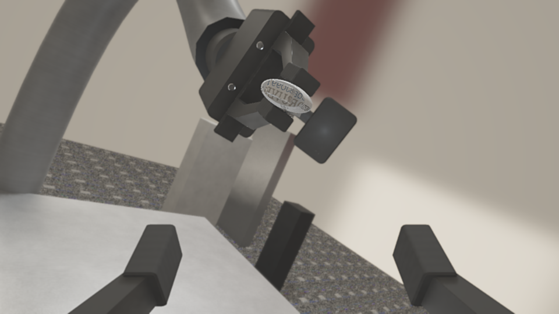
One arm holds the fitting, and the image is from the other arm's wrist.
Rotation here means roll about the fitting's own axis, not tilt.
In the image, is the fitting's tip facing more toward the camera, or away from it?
toward
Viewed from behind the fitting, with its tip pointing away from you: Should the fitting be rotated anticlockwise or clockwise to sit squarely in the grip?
anticlockwise
